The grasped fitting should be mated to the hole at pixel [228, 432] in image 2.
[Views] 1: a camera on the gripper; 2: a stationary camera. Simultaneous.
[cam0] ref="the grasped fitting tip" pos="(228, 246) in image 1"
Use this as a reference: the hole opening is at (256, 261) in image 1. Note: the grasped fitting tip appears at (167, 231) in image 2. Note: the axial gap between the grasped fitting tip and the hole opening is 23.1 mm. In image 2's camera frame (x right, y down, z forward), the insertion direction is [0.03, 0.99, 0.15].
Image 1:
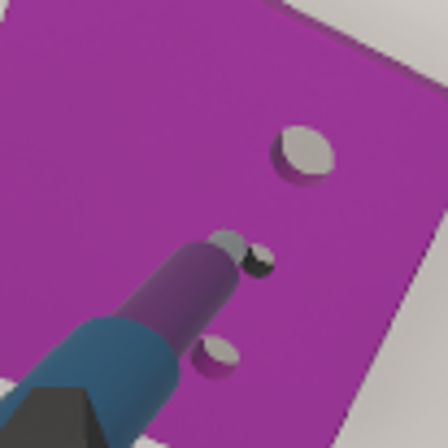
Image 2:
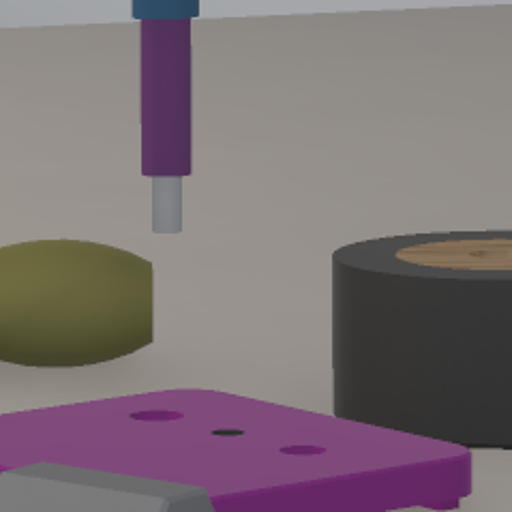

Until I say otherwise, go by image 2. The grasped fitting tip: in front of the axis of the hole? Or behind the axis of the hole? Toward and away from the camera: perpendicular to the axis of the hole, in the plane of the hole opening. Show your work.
Image 2: leading end at (167, 231), hole at (228, 432)
Image 1: leading end at (228, 246), hole at (256, 261)
Let g be the gap along the axis, d the offset away from image 2's camera, and s the offset to the right in image 2
s ≈ -7.1 mm
In image 2 it looks 24.3 mm out along the axis: 0.98 g + 0.19 d = 24.3
In image 1 it looks 0.5 mm out along the axis: 0.44 g - 0.82 d + 0.37 s = 0.5
Solving: g = 23.1 mm, d = 8.6 mm
Answer: Behind

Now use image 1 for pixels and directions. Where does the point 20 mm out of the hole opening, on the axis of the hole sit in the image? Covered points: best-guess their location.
(200, 330)

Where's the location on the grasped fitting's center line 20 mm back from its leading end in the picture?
(152, 330)

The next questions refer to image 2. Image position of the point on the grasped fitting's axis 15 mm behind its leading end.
(166, 108)

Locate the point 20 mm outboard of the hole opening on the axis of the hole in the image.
(226, 267)

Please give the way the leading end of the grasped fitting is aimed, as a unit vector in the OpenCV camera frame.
[0.03, 0.99, 0.15]

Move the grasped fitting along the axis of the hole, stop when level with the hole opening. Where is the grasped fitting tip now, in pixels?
(169, 419)

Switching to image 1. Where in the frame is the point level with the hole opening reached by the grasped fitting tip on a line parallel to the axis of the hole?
(290, 177)
